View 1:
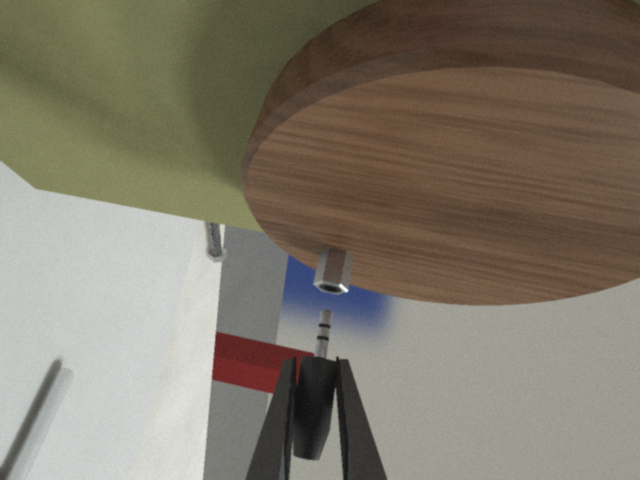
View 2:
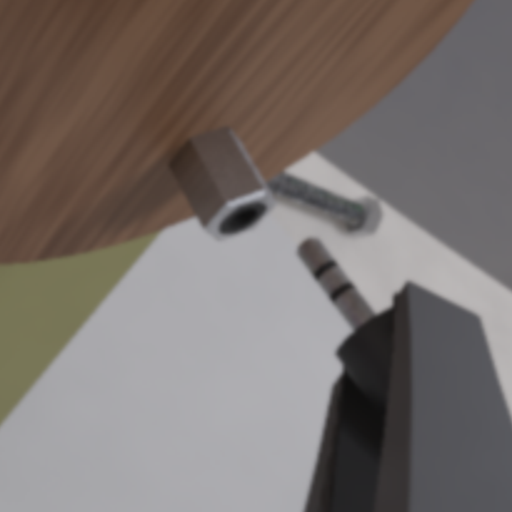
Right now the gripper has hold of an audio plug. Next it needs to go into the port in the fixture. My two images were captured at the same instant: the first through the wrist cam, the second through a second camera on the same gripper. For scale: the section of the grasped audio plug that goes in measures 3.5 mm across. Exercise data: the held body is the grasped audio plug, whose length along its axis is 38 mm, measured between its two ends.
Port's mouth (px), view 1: (330, 288)
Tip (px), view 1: (326, 310)
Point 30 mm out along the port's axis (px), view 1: (307, 402)
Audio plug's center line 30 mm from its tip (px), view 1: (311, 422)
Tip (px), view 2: (305, 243)
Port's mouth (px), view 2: (242, 218)
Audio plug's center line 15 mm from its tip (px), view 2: (376, 337)
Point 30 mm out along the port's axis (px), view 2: (375, 433)
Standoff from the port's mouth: 4.3 mm
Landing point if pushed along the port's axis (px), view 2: (288, 216)
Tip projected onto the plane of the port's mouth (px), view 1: (329, 297)
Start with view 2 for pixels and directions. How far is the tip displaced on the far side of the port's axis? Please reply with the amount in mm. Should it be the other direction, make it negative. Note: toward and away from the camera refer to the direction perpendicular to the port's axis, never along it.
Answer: 6.7
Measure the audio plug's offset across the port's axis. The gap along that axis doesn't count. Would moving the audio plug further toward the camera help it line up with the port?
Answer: Yes
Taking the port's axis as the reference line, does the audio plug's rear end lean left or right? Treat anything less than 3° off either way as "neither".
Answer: Right
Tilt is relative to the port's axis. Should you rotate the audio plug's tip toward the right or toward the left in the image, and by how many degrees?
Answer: Toward the right, 4°
